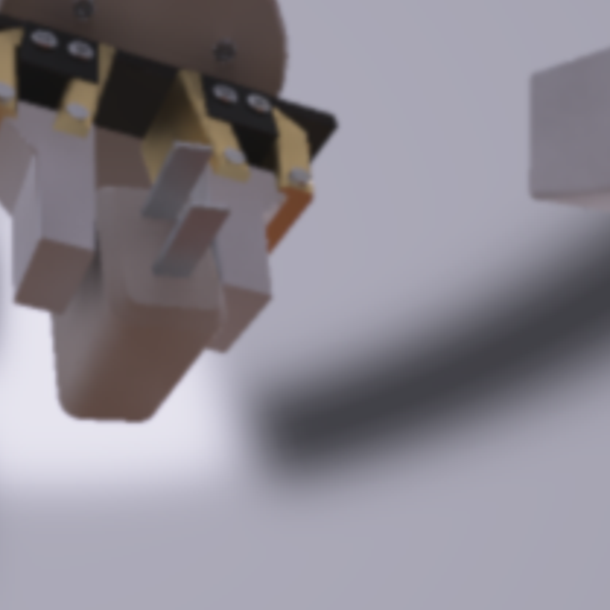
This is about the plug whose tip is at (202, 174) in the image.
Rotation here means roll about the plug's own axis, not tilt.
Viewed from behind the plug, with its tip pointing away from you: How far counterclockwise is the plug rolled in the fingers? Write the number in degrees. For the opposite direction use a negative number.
-8
